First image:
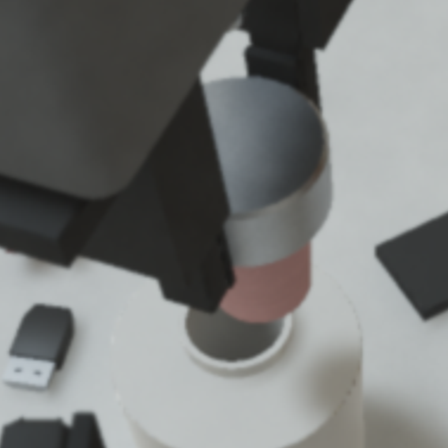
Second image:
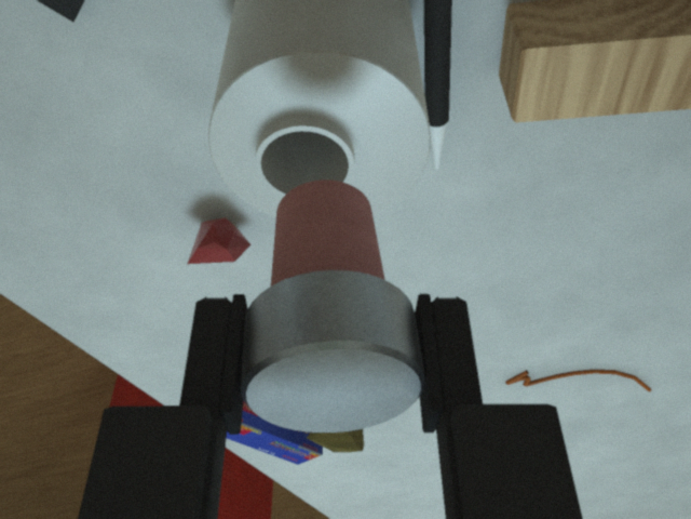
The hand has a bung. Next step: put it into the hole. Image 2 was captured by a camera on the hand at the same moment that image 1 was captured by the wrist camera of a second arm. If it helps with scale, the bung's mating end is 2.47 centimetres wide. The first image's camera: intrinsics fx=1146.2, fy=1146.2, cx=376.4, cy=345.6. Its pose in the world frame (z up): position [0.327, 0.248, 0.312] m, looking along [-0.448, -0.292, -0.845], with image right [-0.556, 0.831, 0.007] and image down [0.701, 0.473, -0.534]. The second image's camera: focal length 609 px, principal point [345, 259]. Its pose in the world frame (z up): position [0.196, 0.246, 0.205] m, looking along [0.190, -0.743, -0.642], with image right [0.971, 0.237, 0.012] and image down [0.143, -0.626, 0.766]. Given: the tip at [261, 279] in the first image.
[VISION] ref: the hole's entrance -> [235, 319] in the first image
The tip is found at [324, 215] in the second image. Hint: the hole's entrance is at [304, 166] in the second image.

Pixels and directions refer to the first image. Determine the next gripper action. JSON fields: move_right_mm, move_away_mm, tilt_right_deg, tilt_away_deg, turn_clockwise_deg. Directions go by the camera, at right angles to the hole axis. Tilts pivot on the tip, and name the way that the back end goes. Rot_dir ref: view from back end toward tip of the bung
{"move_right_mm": -7.6, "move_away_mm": 11.7, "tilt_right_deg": 1, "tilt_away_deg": 2, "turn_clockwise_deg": 0}
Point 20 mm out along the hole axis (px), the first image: [226, 272]
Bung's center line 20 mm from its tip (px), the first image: [252, 226]
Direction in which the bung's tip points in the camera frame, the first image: [0.01, 0.49, 0.87]
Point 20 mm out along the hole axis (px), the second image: [302, 216]
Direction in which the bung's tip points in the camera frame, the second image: [-0.06, -0.76, 0.64]
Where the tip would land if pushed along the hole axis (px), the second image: [325, 131]
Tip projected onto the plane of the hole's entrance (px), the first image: [271, 354]
